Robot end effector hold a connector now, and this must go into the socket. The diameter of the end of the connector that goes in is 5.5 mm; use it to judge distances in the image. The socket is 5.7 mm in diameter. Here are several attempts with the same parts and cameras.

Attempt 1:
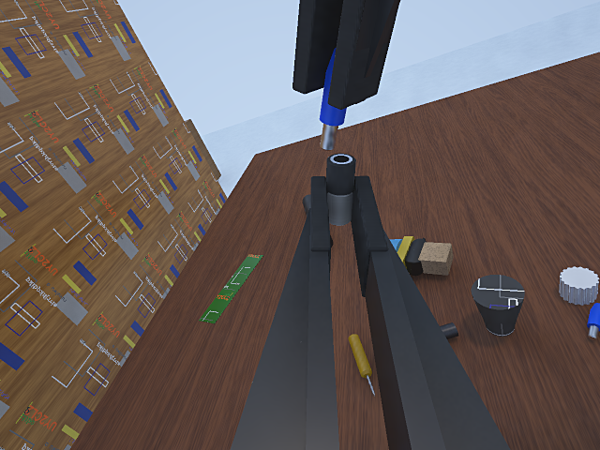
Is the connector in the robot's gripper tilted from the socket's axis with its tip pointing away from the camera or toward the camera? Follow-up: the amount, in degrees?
away, 4°
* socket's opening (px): [341, 159]
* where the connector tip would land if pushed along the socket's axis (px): [326, 150]
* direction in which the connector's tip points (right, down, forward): [-0.10, 0.74, 0.66]

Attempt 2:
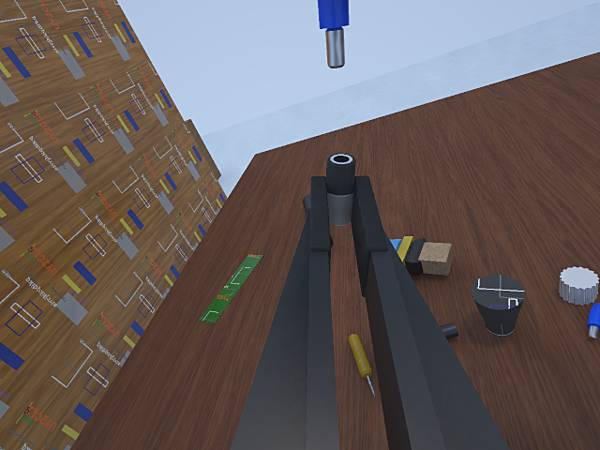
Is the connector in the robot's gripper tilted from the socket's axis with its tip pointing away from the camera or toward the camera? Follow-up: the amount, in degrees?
toward, 4°
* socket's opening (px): [341, 159]
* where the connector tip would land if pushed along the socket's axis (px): [333, 156]
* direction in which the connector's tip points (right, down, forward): [0.11, 0.84, 0.52]

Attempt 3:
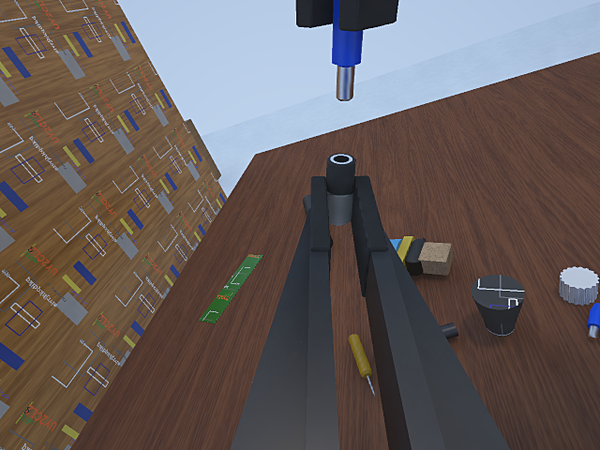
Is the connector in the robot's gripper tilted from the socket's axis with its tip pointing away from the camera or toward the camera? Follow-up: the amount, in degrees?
0°
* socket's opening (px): [341, 159]
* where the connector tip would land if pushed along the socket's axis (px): [341, 159]
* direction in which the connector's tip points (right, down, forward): [0.03, 0.80, 0.59]

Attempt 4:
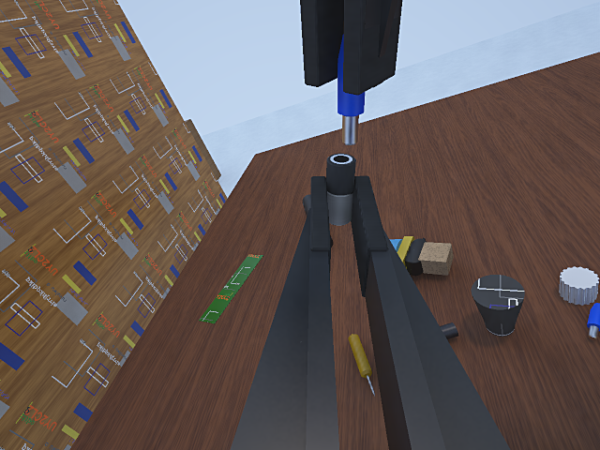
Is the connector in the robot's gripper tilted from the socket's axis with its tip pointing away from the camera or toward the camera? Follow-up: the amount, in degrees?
toward, 1°
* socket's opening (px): [341, 159]
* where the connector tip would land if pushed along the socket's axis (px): [348, 157]
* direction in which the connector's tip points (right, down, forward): [0.06, 0.82, 0.57]

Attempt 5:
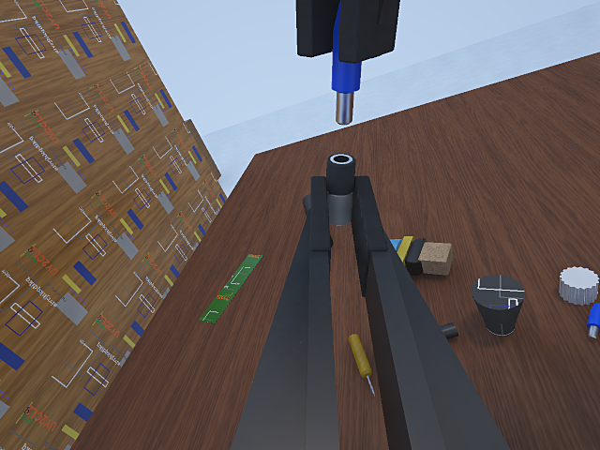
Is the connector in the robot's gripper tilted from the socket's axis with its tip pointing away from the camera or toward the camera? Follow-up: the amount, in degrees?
0°
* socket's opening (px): [341, 159]
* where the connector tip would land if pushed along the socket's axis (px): [341, 161]
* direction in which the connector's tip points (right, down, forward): [0.02, 0.80, 0.59]

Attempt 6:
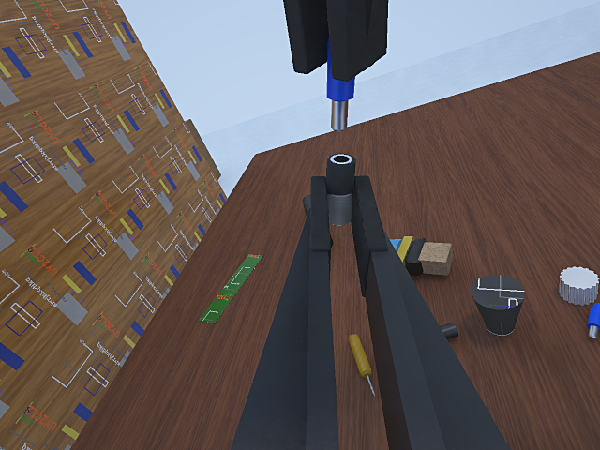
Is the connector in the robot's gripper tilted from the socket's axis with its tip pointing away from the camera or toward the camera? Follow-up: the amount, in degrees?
0°
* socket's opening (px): [341, 159]
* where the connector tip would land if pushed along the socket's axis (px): [337, 157]
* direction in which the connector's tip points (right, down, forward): [0.03, 0.80, 0.59]

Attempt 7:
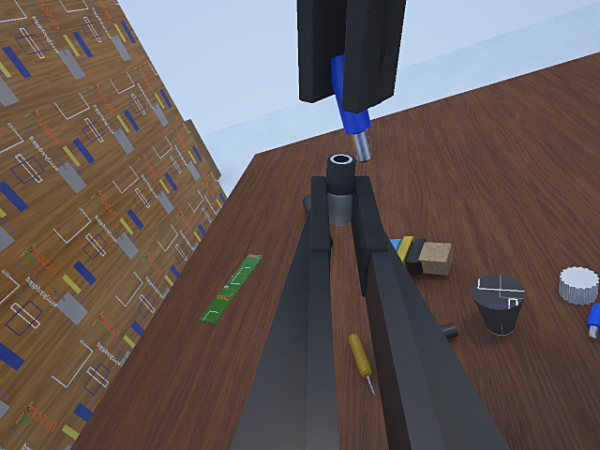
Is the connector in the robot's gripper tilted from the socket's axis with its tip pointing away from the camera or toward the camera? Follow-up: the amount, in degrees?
toward, 7°
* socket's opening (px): [341, 159]
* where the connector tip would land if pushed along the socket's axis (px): [365, 165]
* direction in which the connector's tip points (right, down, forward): [0.31, 0.85, 0.42]

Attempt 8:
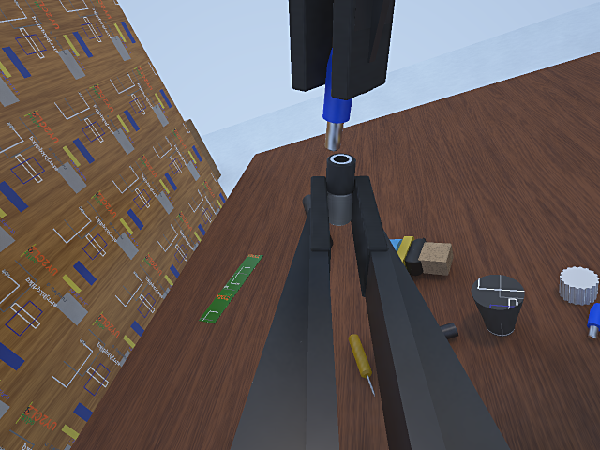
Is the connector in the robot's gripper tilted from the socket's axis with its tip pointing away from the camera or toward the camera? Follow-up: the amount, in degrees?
away, 3°
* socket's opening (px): [341, 159]
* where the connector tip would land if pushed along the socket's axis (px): [332, 161]
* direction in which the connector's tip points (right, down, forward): [-0.04, 0.77, 0.64]
